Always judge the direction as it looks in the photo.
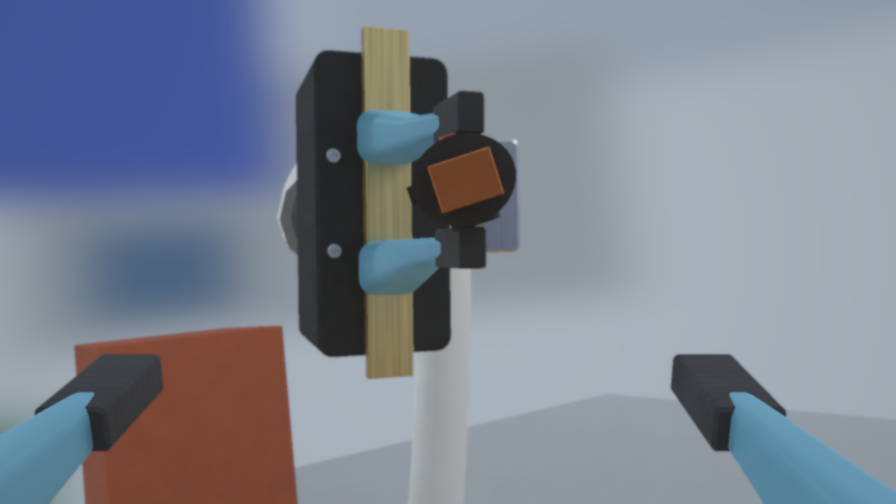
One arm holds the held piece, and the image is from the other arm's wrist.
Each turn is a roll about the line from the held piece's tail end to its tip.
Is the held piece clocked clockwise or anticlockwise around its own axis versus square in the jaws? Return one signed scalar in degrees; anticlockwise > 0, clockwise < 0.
17
